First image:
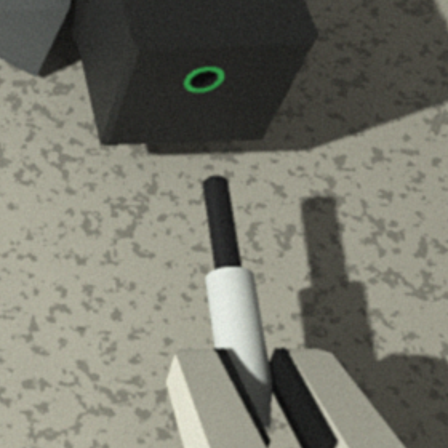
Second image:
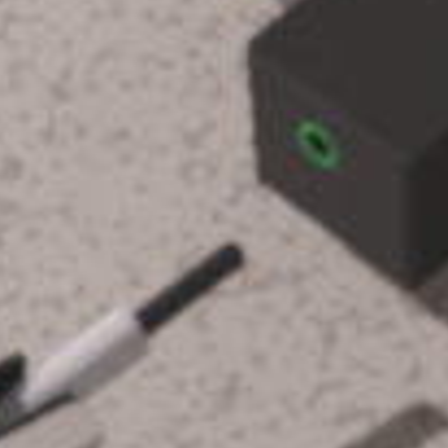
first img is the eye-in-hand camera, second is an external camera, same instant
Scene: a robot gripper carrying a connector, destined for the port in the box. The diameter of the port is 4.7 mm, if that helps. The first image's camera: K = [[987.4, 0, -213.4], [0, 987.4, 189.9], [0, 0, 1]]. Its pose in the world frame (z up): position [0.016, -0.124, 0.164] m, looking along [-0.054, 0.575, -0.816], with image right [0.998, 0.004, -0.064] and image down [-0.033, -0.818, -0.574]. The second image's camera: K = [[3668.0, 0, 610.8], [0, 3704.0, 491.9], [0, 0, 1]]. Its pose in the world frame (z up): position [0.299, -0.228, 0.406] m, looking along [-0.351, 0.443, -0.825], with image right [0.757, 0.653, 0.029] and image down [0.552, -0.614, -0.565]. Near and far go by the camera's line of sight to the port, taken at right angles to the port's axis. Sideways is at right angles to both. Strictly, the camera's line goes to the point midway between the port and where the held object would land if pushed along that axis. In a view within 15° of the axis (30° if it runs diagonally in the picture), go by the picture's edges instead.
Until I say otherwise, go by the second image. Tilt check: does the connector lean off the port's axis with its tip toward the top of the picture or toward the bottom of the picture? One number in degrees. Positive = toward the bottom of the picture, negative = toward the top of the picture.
3
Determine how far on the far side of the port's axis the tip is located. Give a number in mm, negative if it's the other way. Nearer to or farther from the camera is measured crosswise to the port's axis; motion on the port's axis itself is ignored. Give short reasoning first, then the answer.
The second image: tip at [239, 250], port at [318, 145]
The first image: tip at [214, 179], port at [204, 79]
Let g be the gap along the axis, d the offset away from the second image's camera, and s the offset downward in the second image
s ≈ 3.8 mm
In the second image it looks 16.6 mm out along the axis: 0.9 g + 0.45 d = 16.6
In the first image it looks -3.1 mm across the axis (right is positive): -0.83 d + 0.56 s = -3.1
Solving: g = 15.3 mm, d = 6.3 mm
Answer: 6.3
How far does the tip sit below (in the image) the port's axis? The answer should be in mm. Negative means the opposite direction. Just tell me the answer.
3.8
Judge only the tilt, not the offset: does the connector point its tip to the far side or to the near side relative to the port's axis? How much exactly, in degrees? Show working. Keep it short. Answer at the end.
Tip at [239, 250]
30 mm back along its center line: [61, 385]
If it were straight, that would be at [74, 389]
The difference has a component of 8.7 px to the far side
At about 2.85 px/mm, that's 8.7 / 2.85 = 3.1 mm
Its rear end leans asin(3.1 / 30) = 6° that way, so its tip points to the near side
Answer: near side, 6°
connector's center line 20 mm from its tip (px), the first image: [231, 288]
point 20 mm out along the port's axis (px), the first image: [234, 175]
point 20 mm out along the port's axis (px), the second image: [210, 235]
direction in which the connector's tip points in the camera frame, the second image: [0.72, -0.59, 0.36]
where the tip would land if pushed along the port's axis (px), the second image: [320, 181]
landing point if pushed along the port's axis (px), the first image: [192, 107]
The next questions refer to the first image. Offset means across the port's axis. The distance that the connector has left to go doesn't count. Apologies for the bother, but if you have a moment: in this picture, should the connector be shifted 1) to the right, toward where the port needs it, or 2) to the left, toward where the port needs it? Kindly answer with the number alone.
1
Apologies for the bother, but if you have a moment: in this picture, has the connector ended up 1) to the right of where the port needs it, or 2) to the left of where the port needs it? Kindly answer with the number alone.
2
